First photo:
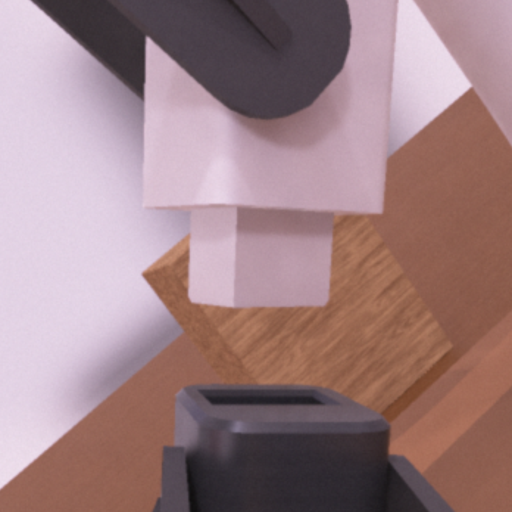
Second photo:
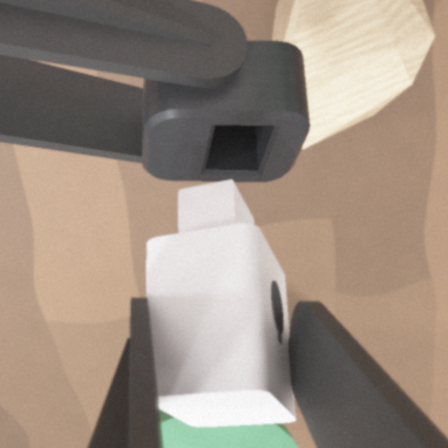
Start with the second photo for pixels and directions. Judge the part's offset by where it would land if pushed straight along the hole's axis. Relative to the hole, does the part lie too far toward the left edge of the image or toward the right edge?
It lies too far toward the left edge.
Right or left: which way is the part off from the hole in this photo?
It's off to the left.
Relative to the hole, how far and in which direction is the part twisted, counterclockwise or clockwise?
It's twisted 24° counterclockwise.
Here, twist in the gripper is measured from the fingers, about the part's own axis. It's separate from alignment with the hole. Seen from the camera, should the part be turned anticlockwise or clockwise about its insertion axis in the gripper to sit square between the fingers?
Clockwise
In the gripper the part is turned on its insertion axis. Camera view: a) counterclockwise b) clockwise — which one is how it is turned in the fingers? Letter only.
a
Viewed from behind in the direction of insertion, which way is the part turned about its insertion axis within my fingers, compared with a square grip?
Anticlockwise
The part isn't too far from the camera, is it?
No, it isn't.
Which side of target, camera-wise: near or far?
Near.
